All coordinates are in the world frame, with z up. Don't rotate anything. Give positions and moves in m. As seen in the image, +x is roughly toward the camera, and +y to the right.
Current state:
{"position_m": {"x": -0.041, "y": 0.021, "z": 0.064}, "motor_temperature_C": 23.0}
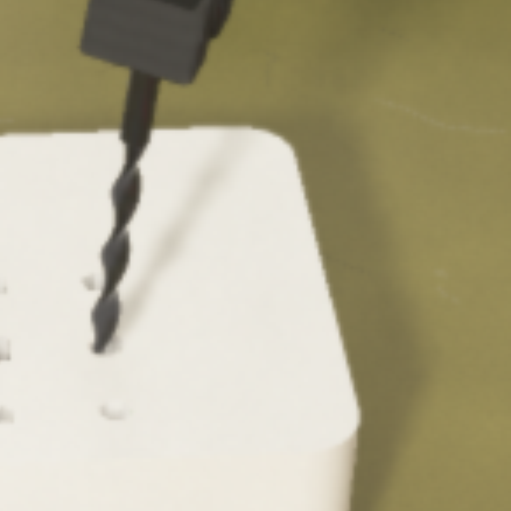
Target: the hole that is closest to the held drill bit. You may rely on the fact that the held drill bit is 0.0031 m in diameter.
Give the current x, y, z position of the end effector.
{"x": -0.041, "y": 0.021, "z": 0.064}

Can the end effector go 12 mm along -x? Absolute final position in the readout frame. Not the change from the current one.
{"x": -0.053, "y": 0.021, "z": 0.064}

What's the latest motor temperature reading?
23.0 C

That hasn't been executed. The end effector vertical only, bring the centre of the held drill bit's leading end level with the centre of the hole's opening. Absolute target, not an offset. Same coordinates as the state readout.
{"x": -0.041, "y": 0.021, "z": 0.062}
